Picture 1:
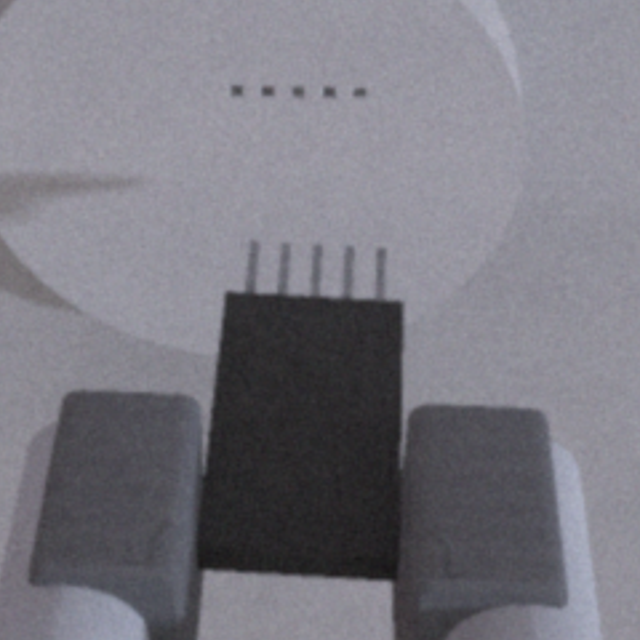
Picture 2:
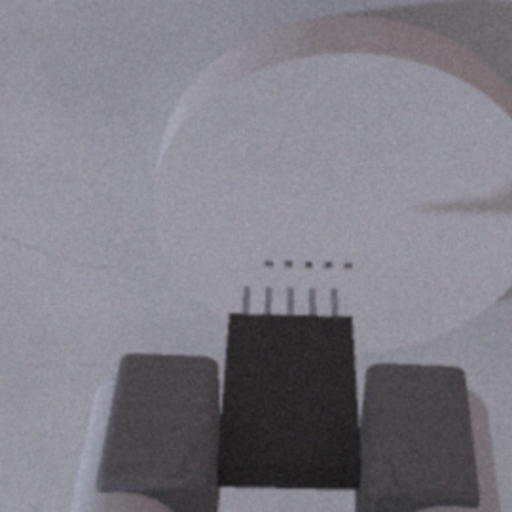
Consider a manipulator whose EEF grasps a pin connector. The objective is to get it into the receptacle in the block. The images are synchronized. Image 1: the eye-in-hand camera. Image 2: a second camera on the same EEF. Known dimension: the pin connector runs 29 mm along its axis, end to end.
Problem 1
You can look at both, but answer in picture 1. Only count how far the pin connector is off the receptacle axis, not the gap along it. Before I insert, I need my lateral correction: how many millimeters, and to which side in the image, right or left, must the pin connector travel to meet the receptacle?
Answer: 2.2 mm, left

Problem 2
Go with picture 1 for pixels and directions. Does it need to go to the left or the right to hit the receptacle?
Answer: left
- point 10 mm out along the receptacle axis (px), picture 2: (307, 320)
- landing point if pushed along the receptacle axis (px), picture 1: (321, 157)
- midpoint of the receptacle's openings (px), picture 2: (309, 265)

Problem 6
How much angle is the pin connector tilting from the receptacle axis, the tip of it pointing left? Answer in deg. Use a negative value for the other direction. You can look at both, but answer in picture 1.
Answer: -1
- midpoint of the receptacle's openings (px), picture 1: (297, 92)
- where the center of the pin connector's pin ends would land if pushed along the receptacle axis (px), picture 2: (293, 224)

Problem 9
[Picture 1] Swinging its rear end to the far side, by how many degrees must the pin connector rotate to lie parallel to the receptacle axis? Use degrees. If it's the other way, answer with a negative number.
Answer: -6
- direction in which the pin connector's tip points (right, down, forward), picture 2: [0.01, -0.60, 0.80]
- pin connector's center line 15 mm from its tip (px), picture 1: (308, 397)
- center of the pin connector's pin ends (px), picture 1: (317, 247)
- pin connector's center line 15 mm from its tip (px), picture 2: (289, 377)

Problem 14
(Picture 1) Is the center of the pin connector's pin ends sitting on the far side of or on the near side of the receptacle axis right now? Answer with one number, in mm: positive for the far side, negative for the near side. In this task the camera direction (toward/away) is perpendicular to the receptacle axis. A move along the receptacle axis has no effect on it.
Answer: 6.7
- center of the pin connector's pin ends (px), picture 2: (290, 289)

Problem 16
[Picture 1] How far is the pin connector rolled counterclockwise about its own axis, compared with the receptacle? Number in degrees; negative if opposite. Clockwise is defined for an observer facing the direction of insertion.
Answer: -1

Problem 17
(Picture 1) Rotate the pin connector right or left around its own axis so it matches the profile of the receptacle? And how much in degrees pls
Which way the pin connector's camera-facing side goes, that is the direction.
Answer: 1° left
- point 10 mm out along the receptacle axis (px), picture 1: (293, 167)
